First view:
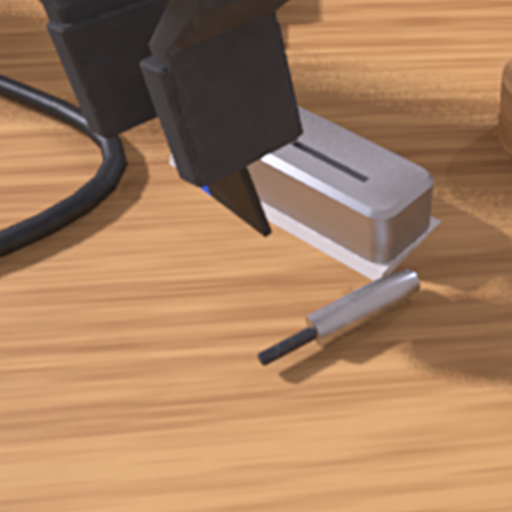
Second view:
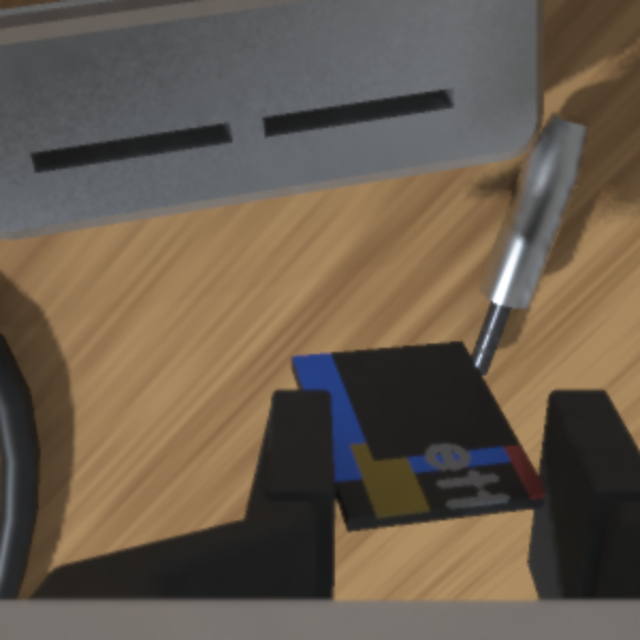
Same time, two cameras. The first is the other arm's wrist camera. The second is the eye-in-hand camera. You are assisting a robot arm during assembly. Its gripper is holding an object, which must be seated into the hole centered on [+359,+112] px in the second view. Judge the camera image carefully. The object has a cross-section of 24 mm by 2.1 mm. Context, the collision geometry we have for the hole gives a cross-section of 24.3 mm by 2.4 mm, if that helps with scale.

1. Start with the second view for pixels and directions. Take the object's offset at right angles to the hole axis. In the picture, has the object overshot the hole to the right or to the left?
It has overshot to the right.

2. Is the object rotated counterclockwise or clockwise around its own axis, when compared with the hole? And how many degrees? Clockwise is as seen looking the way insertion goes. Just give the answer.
6° clockwise

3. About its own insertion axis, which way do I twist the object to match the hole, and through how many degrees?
Counterclockwise, through 6 degrees.

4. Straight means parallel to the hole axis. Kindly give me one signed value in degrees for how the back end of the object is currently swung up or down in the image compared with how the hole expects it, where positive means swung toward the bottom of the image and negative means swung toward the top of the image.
+13°

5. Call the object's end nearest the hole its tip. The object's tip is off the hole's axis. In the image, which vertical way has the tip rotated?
Up

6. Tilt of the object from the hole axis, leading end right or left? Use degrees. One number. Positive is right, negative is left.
-2

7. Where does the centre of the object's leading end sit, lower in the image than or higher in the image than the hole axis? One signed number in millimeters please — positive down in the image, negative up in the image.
+31

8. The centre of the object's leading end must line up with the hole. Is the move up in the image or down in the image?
Up
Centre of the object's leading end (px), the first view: [234, 209]
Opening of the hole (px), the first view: [329, 161]
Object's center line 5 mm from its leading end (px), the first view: [227, 194]
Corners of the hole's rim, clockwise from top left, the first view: [290, 144], [296, 140], [370, 178], [363, 182]
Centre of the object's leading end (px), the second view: [377, 353]
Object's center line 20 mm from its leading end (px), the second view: [419, 447]
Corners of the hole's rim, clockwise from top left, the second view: [262, 117], [453, 87], [454, 107], [265, 137]
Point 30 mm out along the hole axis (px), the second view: [428, 167]
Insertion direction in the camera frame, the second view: [-0.19, -0.48, 0.86]
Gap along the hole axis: 3 mm
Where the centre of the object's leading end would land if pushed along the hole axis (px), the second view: [371, 344]
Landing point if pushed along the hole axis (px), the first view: [236, 220]
